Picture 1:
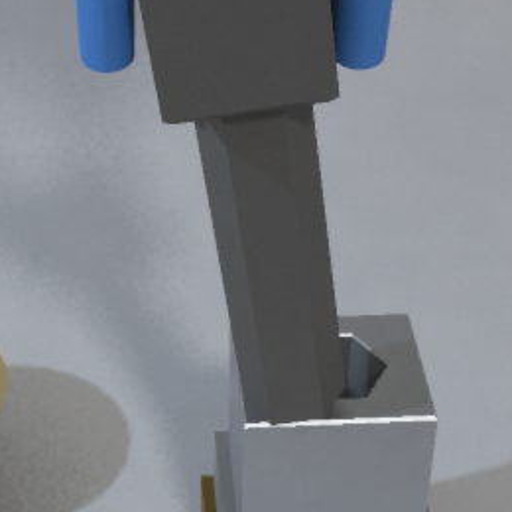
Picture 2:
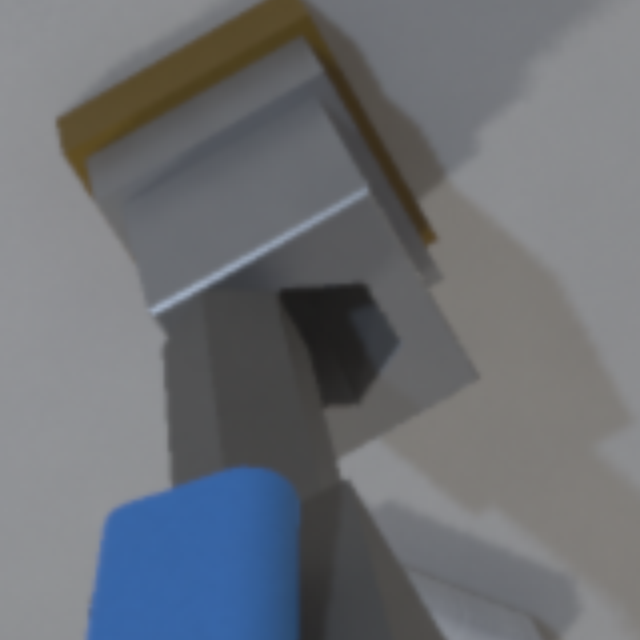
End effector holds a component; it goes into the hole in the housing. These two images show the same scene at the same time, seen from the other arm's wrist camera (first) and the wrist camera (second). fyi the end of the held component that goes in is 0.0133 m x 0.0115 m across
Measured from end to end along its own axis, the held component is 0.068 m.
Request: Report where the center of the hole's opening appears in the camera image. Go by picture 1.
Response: [329, 366]
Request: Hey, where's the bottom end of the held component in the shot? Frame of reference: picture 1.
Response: [294, 391]
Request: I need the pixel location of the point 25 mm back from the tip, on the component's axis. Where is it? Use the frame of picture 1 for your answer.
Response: [271, 236]
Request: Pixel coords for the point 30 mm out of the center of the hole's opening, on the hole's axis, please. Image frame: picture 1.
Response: [343, 171]
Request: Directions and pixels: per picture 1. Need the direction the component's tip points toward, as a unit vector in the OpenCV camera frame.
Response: [0.14, 0.73, 0.67]
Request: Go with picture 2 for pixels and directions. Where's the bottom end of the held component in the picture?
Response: [235, 348]
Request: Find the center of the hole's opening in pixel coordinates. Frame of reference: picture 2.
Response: [321, 349]
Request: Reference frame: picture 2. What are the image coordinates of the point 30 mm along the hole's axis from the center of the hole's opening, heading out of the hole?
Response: [405, 539]
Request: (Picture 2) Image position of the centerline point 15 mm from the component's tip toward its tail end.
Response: [247, 421]
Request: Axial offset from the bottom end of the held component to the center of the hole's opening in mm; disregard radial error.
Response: 1 mm
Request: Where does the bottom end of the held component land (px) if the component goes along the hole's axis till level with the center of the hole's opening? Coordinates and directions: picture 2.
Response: [233, 341]
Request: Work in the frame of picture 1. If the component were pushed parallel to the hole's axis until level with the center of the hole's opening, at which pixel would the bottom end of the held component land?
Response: [294, 398]
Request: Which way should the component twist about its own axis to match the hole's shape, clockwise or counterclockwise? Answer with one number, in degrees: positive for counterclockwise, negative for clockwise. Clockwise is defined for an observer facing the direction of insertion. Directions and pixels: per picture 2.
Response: +2
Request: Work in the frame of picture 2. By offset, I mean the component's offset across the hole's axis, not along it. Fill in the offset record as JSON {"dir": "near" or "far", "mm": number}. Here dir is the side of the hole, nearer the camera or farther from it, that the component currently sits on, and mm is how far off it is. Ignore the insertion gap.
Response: {"dir": "near", "mm": 4}
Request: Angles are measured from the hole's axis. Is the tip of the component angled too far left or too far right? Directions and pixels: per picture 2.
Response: Too far right
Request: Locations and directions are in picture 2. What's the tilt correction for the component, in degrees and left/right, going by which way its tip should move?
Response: 4° left
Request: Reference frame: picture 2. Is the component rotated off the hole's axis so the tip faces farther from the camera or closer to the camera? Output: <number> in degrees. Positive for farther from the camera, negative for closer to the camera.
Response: +8
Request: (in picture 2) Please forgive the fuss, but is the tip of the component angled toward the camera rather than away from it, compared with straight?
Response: No
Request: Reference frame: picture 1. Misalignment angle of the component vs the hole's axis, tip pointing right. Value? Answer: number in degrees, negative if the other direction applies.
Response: +8
